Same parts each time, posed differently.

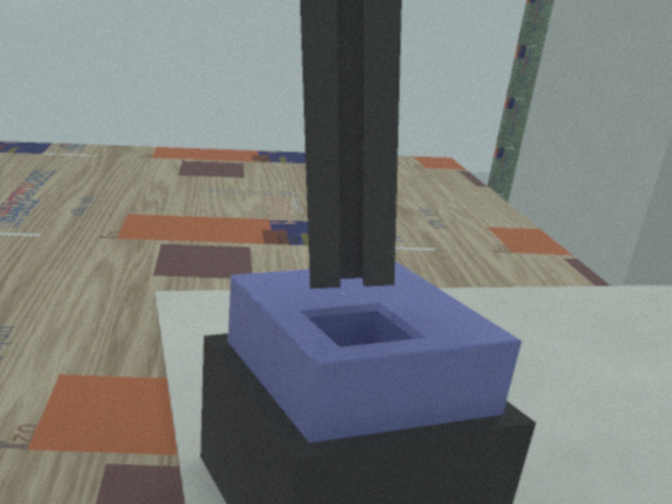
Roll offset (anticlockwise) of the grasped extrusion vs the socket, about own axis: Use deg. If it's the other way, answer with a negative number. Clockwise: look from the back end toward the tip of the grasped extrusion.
-26

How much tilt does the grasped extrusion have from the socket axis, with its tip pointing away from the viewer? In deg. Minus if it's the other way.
2

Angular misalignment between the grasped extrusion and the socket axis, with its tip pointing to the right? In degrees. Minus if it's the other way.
7

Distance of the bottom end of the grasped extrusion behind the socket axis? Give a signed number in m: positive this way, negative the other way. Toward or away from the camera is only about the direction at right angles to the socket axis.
0.0029
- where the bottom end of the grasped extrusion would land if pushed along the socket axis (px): [345, 317]

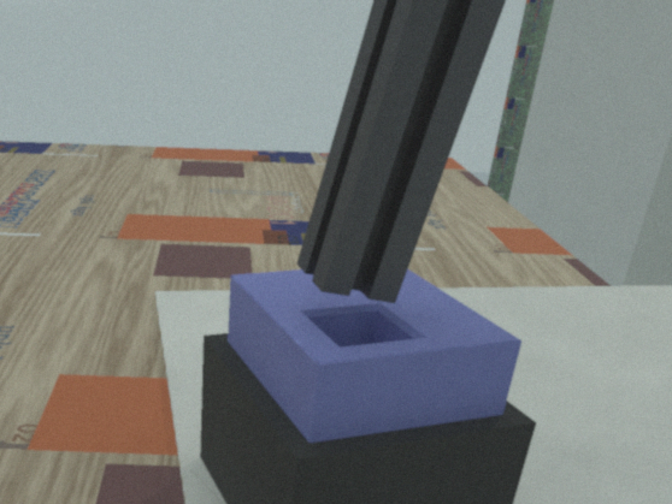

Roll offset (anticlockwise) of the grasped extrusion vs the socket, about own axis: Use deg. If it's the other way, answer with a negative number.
-6

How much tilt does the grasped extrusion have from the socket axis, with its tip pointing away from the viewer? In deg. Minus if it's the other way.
-4

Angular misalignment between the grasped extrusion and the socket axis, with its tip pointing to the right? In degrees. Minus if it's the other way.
-11

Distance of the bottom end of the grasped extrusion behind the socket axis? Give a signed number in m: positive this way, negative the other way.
0.0038
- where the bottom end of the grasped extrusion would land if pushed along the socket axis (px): [340, 315]
